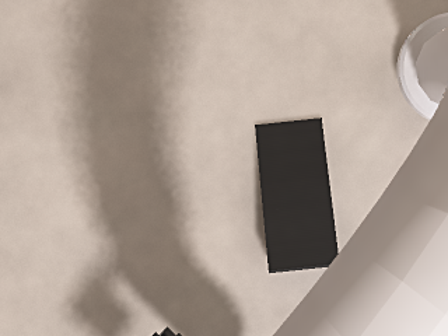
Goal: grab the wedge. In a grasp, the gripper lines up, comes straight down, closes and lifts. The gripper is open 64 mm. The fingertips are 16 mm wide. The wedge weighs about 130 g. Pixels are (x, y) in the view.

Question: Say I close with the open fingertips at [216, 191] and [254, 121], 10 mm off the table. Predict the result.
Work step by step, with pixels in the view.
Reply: Way in: clear.
Between the pads: nothing. They close 3 mm short of it.
Answer: The fingers miss it, and close on air.
